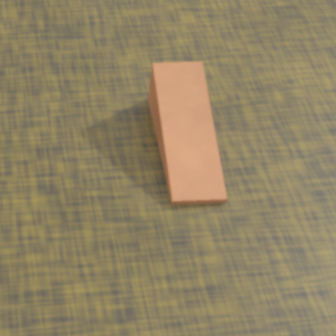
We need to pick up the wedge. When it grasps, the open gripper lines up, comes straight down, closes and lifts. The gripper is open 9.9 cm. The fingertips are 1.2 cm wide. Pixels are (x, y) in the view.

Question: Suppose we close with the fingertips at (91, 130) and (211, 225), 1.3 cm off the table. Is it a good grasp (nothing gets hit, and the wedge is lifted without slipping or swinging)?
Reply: No
